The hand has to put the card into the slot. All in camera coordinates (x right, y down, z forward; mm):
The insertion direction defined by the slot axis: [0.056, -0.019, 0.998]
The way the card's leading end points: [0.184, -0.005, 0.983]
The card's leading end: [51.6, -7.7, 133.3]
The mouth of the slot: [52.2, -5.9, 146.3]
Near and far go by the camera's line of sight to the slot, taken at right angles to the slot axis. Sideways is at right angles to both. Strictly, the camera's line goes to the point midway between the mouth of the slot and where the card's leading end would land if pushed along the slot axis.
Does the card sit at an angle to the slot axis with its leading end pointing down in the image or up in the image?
down
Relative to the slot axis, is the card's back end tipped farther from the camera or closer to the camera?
closer
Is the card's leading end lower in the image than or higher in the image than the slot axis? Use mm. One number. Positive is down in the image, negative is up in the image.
-2.0
